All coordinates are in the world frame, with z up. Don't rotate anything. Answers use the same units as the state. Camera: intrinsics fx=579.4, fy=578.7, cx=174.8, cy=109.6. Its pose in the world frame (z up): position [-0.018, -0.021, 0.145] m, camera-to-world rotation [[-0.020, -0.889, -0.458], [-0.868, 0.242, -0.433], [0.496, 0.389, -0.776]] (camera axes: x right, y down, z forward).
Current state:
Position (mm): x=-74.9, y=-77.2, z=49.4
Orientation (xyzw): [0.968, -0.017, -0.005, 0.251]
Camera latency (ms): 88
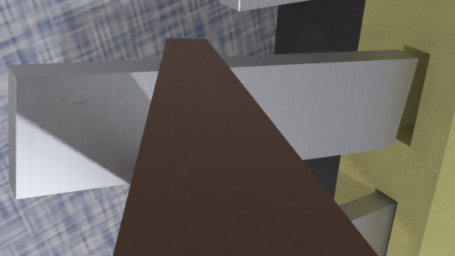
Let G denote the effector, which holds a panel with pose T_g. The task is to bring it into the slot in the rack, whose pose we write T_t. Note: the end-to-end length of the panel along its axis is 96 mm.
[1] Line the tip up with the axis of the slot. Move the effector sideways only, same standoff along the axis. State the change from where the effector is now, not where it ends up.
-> x=0.1, y=0.0, z=0.1
